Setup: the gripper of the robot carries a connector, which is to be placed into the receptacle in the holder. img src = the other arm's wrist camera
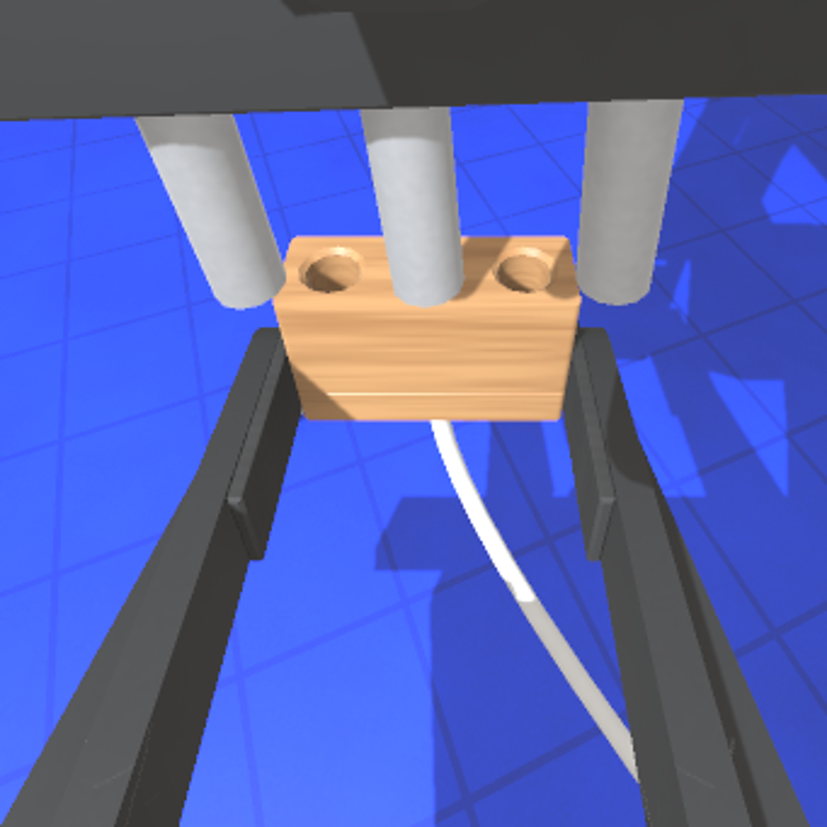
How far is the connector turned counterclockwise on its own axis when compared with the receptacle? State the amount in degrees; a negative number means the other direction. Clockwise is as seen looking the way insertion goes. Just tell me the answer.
-3
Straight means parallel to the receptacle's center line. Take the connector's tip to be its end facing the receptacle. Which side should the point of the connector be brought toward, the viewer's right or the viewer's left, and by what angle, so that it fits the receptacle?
The viewer's left, 4°
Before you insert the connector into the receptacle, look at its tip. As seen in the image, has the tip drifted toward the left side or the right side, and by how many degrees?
The right side, 4 degrees
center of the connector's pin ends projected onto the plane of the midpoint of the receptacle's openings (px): [438, 477]
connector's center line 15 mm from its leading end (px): [398, 68]
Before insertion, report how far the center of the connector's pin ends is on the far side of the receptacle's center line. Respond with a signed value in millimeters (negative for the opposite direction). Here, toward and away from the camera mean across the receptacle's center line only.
-28
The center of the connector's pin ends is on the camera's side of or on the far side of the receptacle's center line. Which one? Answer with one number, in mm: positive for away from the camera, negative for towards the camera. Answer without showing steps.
-28
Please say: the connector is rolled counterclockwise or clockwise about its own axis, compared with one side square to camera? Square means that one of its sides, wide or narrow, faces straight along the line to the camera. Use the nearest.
clockwise
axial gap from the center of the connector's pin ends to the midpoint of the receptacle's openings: 25 mm
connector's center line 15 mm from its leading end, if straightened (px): [417, 68]
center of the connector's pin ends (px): [428, 281]
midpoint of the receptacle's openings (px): [428, 269]
